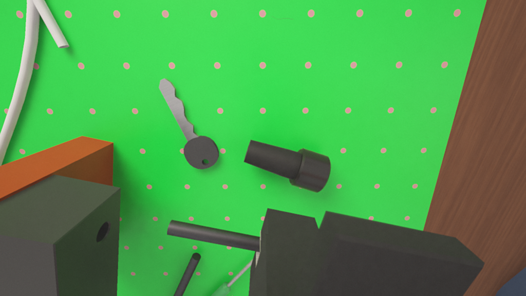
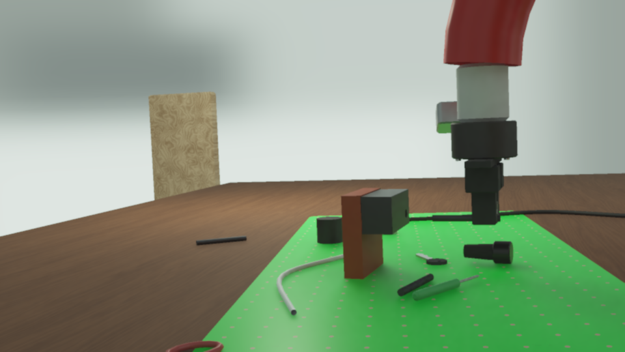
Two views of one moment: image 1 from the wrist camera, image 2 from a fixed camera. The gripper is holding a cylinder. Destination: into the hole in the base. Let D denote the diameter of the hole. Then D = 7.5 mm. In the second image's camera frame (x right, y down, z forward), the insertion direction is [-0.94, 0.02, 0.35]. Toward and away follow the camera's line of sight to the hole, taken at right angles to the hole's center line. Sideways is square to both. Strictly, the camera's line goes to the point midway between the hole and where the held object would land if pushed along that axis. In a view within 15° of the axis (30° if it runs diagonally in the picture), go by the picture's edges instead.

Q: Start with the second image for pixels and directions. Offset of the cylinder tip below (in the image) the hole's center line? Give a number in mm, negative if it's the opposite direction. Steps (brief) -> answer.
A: Tip at [432, 218], hole at [406, 213]
Gap along the axis ≈ 23.6 mm
Pushed straight in, it lands at [407, 218]
Its miss has a component of 4.5 px toward the bottom of the picture
Scale that way ≈ 1.08 px/mm
Offset = 4.5 / 1.08 = 4.2 mm
Answer: 4.2
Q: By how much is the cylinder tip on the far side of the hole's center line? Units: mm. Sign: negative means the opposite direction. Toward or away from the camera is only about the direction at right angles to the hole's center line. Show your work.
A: The second image: tip at [432, 218], hole at [406, 213]
The first image: tip at [169, 227], hole at [103, 232]
Let g be the gap along the axis, d the offset away from the second image's camera, and s the offset downward in the second image
s ≈ 4.2 mm
In the second image it looks 24.1 mm out along the axis: 0.98 g + 0.21 d = 24.1
In the first image it looks -6.3 mm across the axis (down is positive): -0.79 d - 0.61 s = -6.3
Solving: g = 23.6 mm, d = 4.7 mm
Answer: 4.7
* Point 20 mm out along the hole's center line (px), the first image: [155, 241]
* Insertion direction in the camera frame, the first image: [-0.97, -0.22, -0.08]
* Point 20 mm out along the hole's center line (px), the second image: [427, 213]
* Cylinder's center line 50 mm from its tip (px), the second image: [488, 218]
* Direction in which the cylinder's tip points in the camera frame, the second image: [-0.94, 0.02, 0.35]
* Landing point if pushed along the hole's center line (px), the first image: [111, 216]
